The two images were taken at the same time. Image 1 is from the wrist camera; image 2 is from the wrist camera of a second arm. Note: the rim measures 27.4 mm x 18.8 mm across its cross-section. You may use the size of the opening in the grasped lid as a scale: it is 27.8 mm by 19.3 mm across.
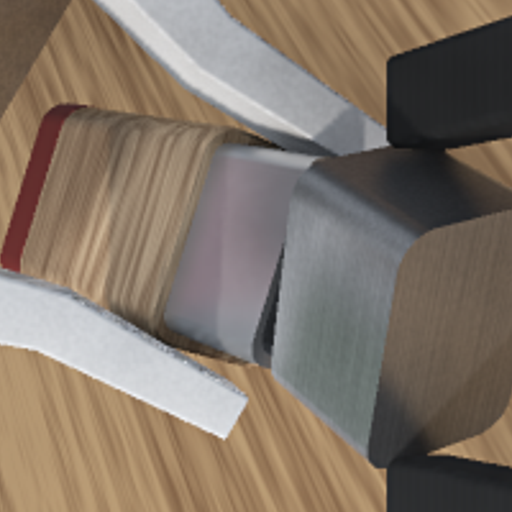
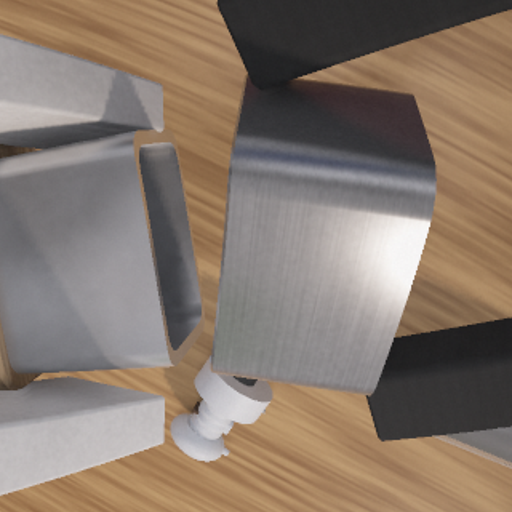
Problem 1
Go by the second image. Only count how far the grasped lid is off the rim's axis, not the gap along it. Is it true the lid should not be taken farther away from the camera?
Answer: No

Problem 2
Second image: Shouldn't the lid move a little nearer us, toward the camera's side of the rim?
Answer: No

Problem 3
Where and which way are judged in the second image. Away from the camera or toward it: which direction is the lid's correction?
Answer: Away from the camera.

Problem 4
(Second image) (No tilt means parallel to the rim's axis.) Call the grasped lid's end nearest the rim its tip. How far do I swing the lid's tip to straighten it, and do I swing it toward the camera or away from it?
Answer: 8.7°, away from the camera

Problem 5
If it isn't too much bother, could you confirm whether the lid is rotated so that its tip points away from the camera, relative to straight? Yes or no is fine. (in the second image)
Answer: No

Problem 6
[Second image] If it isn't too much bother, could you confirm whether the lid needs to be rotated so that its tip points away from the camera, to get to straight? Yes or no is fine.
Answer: Yes

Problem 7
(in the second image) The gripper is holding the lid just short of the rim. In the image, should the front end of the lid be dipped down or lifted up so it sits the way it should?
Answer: down

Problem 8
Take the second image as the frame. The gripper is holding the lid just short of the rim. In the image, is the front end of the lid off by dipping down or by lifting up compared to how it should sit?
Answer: up

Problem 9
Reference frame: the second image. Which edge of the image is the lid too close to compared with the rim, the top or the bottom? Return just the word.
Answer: top
